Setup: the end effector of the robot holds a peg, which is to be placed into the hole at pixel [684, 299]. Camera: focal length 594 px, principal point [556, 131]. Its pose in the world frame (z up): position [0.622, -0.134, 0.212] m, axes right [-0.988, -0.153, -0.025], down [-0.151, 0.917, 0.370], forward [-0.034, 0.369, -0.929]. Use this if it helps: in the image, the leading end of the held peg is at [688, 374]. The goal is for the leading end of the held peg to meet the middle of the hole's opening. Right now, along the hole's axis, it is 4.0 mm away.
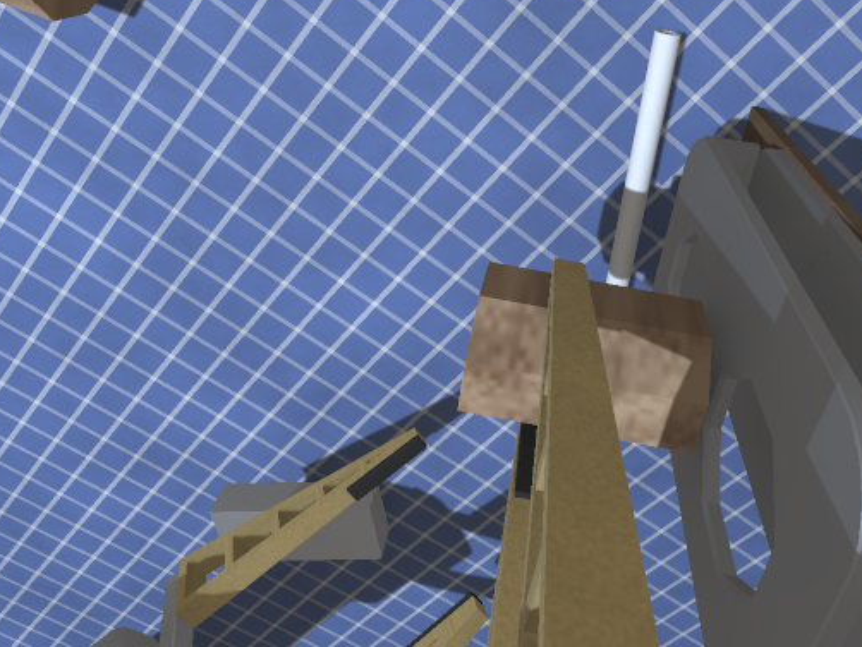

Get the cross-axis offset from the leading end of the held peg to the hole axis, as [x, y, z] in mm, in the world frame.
[0.0, -1.0, -30.2]

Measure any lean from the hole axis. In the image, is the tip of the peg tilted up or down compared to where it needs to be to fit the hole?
down

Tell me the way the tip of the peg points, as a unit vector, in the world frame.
[-1.00, 0.02, 0.04]

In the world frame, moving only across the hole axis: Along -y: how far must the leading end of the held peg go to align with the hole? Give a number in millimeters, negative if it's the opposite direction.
1.0

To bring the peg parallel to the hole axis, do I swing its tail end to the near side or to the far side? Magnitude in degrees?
1° to the near side

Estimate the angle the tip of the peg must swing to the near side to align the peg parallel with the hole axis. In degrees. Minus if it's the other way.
-1

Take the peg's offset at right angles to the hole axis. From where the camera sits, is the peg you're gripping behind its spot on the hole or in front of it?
In front

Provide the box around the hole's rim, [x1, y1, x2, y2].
[666, 233, 705, 367]

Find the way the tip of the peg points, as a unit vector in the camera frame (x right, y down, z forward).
[0.98, 0.18, 0.00]

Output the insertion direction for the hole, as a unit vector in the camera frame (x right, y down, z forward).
[0.99, 0.15, 0.03]

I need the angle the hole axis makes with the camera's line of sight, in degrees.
74

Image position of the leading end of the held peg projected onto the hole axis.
[671, 297]

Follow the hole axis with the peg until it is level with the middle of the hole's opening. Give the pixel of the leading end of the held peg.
[703, 376]
